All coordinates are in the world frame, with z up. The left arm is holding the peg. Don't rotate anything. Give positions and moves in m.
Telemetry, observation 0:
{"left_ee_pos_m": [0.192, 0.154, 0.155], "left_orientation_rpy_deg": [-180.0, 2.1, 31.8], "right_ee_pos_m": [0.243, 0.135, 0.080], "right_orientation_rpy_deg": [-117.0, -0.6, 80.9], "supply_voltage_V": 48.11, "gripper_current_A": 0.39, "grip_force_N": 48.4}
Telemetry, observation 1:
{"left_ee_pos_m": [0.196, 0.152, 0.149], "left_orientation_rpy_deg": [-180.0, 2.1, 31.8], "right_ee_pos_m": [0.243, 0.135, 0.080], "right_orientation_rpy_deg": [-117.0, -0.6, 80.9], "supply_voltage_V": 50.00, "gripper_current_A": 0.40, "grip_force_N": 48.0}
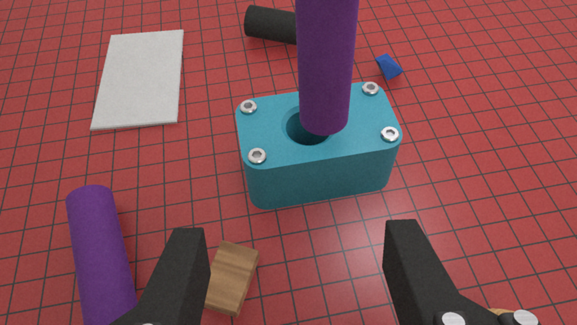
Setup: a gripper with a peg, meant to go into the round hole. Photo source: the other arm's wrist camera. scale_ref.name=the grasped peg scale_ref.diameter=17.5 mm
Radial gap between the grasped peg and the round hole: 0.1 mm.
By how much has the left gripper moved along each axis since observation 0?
[0.004, -0.002, -0.006]
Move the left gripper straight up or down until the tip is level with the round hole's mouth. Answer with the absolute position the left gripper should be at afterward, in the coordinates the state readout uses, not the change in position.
[0.196, 0.152, 0.140]
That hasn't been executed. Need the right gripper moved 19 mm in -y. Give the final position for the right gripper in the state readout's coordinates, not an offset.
[0.243, 0.116, 0.080]
